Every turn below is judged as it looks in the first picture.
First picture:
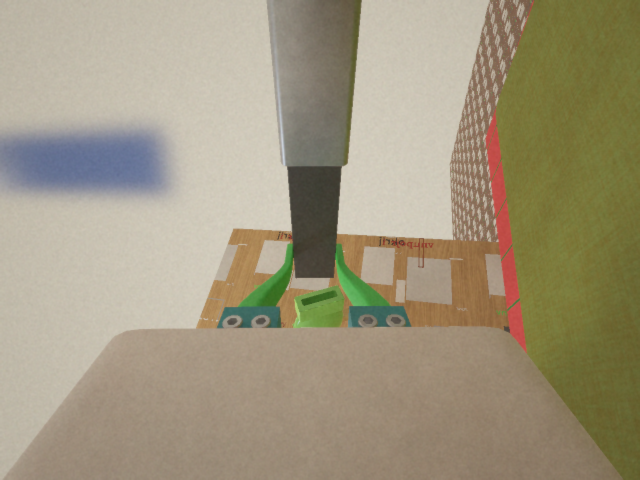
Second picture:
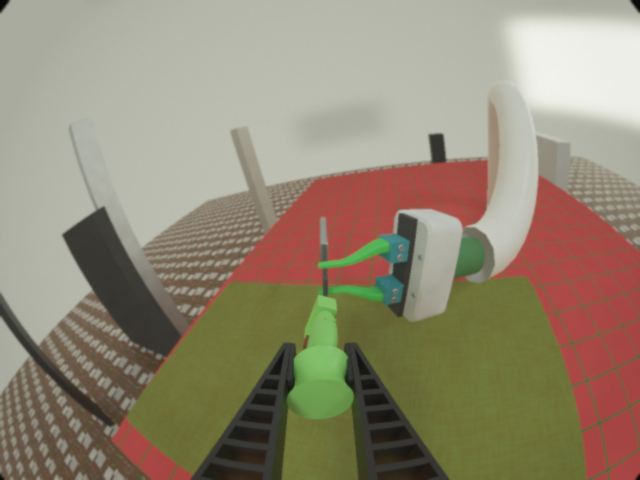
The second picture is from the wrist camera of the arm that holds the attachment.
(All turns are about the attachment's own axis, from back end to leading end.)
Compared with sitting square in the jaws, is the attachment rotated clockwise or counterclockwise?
counterclockwise

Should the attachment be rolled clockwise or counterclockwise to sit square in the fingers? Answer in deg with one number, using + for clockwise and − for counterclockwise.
18
